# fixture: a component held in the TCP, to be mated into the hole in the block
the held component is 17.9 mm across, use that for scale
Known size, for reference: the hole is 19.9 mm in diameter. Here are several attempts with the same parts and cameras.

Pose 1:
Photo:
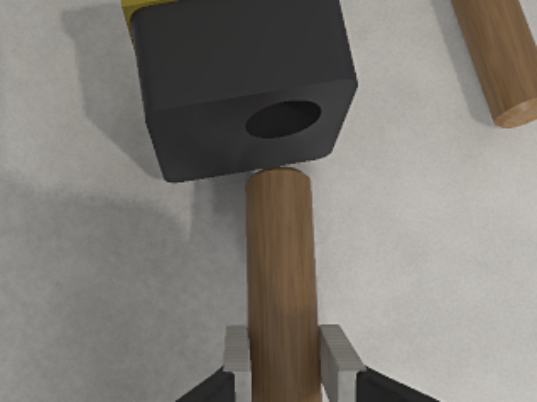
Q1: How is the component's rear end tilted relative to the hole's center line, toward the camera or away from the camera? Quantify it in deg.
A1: 6° toward
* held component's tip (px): [277, 178]

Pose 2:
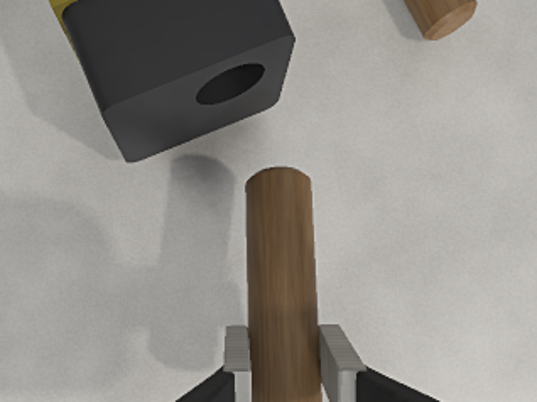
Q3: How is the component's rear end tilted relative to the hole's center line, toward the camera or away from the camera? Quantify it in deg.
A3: 16° toward
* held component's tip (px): [277, 178]
